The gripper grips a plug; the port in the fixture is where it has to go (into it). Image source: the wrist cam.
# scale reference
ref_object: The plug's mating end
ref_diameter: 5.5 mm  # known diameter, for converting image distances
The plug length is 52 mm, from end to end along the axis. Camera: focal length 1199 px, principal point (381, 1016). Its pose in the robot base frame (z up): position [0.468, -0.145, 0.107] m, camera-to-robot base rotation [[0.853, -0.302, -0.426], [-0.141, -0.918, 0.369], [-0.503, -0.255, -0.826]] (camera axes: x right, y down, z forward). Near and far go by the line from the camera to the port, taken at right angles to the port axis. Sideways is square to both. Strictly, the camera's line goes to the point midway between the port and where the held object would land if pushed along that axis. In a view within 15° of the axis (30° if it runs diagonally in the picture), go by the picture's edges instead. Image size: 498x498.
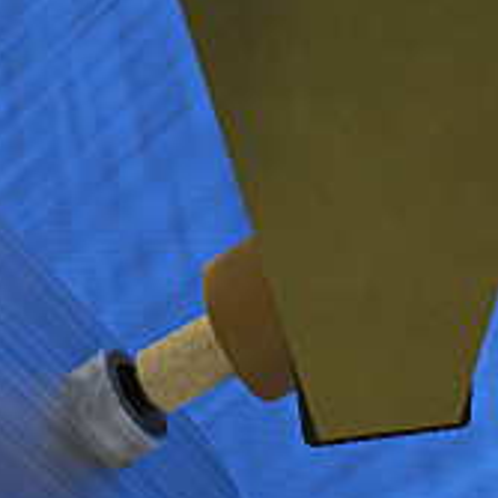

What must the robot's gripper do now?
Tilt the plug's back end 4° toward the top of the picture and 6° away from the viewer, pivoting on its leading end. Then guide it straight in.
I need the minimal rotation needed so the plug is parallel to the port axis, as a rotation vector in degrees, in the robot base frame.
[0, 0, 7]
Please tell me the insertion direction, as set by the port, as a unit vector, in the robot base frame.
[-1.00, 0.00, 0.00]
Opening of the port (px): (137, 394)
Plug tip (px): (149, 385)
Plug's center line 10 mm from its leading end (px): (235, 337)
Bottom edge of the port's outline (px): (156, 424)
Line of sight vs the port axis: 67°
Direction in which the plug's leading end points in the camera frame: [-0.86, 0.18, 0.47]
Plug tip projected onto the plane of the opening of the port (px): (136, 393)
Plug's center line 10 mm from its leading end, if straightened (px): (235, 326)
